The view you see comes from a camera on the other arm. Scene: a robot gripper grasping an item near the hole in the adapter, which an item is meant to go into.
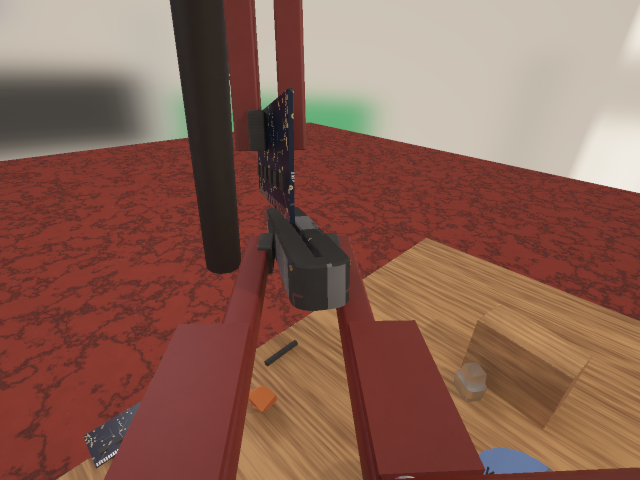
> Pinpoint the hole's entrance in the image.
[297, 228]
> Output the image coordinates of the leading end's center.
[272, 203]
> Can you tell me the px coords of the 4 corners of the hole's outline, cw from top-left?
[283, 212], [287, 211], [319, 254], [314, 255]
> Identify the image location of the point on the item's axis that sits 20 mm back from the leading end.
[271, 158]
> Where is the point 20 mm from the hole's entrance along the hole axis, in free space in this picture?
[295, 185]
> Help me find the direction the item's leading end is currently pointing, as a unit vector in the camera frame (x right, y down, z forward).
[-0.01, 0.96, 0.26]
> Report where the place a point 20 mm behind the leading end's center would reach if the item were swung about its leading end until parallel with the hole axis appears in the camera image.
[269, 158]
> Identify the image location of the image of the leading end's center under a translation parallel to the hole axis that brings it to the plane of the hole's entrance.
[273, 230]
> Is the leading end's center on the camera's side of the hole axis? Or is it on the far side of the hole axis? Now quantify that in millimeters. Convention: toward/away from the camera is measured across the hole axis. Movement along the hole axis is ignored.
2 mm to the camera's side
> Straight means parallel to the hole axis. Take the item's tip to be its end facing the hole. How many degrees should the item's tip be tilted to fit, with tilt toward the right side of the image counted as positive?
2°
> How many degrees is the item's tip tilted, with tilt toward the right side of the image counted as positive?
-2°
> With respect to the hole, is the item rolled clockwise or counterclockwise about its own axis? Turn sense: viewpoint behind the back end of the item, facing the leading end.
counterclockwise
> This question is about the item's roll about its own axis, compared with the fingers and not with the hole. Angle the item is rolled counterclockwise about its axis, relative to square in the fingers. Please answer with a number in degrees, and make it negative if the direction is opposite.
12
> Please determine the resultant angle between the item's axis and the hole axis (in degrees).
2
